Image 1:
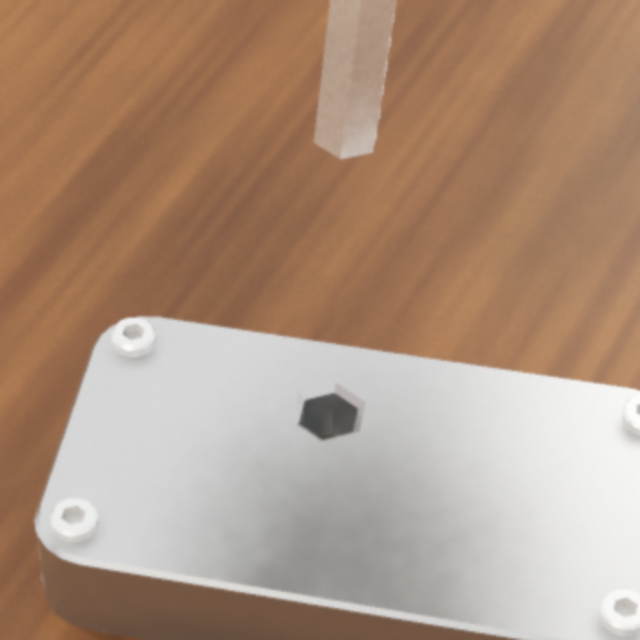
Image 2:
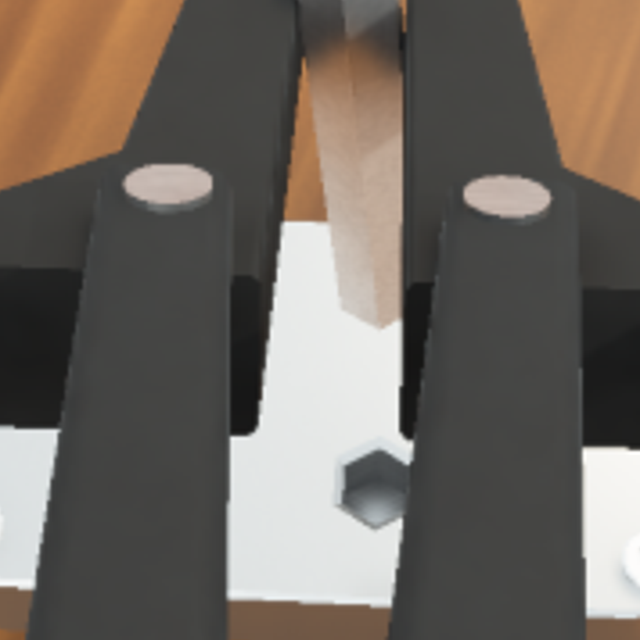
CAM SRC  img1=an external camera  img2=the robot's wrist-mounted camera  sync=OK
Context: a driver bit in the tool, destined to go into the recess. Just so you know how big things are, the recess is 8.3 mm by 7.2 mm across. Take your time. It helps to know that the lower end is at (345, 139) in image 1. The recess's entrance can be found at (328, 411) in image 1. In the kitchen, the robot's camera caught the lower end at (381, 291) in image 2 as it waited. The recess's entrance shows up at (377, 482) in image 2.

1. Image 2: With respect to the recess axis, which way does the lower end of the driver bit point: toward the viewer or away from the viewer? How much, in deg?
0°

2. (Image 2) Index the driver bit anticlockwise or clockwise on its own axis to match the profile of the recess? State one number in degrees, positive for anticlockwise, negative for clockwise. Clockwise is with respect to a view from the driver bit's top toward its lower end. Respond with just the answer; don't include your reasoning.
-1

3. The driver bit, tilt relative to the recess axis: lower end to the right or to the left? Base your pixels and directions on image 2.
right

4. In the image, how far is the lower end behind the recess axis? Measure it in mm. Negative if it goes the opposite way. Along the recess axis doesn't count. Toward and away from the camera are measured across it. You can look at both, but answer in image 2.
-1
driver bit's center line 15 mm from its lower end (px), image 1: (359, 33)
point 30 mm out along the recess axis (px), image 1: (338, 246)
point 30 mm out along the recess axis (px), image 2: (380, 361)
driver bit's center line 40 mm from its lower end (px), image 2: (353, 35)
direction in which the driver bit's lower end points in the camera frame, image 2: [0.03, 0.59, 0.81]
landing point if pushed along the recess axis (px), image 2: (377, 489)
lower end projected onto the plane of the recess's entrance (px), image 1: (329, 407)
